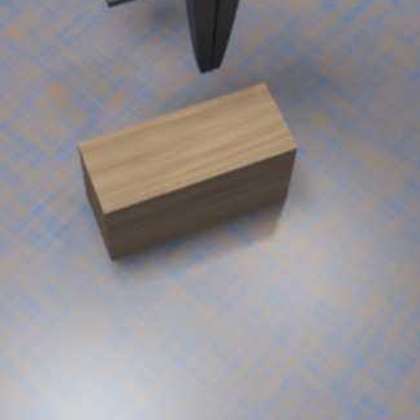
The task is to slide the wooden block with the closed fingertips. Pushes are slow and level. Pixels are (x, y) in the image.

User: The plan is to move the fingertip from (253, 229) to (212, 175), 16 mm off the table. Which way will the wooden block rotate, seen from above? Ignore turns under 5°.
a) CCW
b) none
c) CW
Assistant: a
